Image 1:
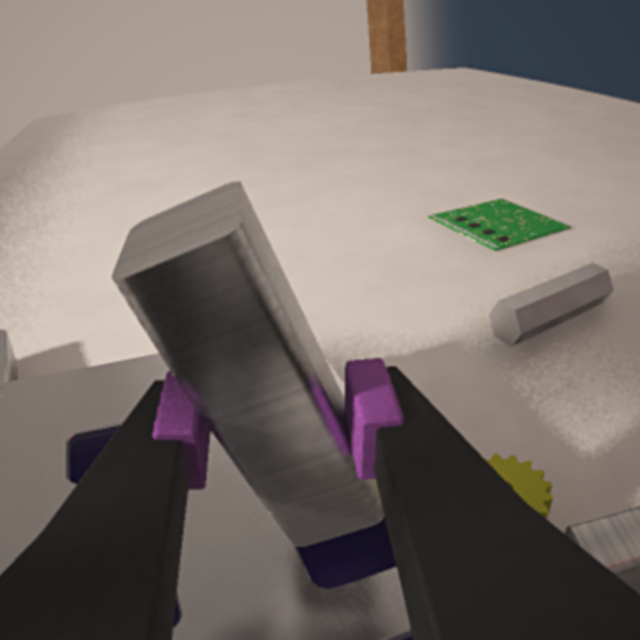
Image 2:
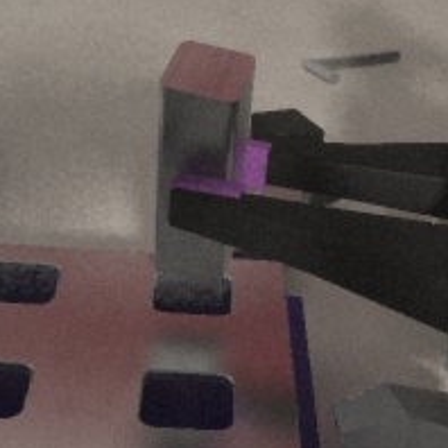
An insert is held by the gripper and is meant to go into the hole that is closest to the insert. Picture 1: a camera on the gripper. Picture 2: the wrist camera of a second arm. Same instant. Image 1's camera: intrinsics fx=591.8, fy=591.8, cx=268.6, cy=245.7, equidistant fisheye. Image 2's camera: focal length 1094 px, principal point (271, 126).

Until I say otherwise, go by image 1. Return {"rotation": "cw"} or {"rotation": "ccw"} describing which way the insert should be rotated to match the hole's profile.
{"rotation": "ccw"}

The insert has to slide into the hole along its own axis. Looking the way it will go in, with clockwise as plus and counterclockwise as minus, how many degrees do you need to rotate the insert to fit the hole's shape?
-15°

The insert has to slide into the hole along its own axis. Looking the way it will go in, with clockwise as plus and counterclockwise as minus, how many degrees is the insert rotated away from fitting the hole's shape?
+15°

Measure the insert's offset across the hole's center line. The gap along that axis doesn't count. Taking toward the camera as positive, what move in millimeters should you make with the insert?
-0.9 mm

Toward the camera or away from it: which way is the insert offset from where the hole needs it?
Toward

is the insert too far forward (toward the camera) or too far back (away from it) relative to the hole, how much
too far forward, 0.9 mm

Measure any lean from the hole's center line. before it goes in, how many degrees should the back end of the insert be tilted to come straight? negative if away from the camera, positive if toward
-6°

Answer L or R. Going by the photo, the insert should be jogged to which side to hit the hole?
R

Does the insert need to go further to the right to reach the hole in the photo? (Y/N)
Y

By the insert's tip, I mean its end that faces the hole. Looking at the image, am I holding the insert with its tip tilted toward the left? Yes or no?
No

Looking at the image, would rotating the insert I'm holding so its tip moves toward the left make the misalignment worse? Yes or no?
No
